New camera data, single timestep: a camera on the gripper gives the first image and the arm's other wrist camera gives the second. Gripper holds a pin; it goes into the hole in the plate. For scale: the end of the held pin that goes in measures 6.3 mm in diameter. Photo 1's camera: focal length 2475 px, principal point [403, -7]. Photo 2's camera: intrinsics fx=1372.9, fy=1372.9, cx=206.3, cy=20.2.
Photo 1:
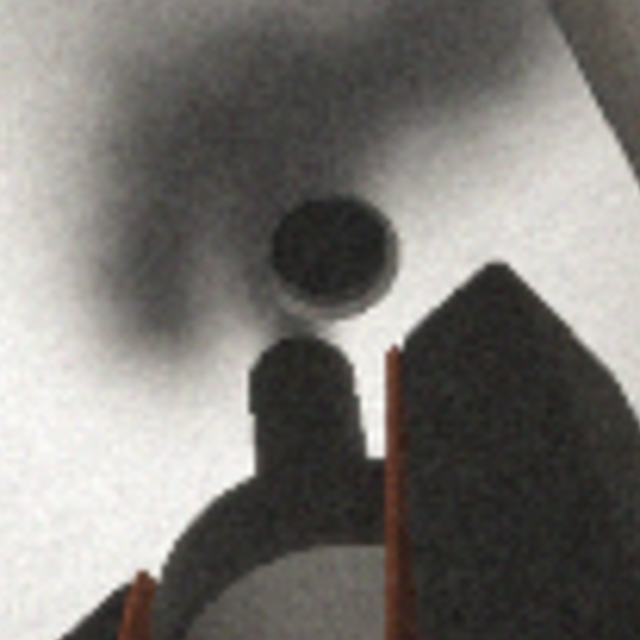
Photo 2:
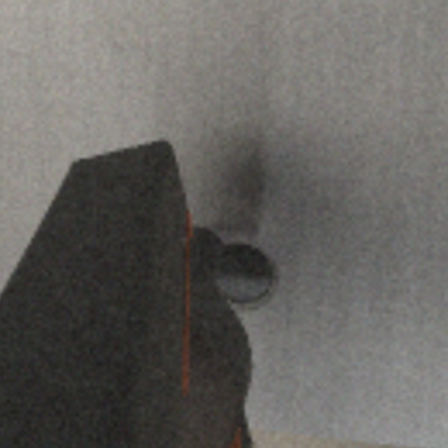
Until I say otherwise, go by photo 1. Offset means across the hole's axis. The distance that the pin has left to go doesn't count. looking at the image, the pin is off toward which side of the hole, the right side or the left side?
the left side
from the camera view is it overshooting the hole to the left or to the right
to the left
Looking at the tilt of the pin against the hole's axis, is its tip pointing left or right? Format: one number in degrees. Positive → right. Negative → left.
-1
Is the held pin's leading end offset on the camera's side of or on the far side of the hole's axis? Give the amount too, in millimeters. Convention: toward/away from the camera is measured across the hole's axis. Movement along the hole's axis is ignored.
5 mm to the far side
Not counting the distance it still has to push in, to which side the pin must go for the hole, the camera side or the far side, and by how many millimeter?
To the camera side, 5 mm.
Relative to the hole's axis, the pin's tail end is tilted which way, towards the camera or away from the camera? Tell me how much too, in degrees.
1° towards
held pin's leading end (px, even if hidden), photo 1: [300, 377]
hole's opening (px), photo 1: [329, 258]
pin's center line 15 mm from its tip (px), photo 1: [319, 520]
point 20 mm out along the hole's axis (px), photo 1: [354, 440]
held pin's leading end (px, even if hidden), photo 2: [197, 250]
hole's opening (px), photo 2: [239, 276]
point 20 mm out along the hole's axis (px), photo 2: [209, 363]
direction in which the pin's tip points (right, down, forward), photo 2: [0.16, -0.25, 0.95]
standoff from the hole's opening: 4 mm
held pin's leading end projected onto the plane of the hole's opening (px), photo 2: [204, 236]
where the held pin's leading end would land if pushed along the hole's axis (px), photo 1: [297, 342]
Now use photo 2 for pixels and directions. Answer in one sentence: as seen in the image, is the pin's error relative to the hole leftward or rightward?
Its error is leftward.
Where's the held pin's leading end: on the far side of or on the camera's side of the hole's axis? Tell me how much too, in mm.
3 mm to the camera's side
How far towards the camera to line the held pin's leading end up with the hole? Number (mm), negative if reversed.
-3
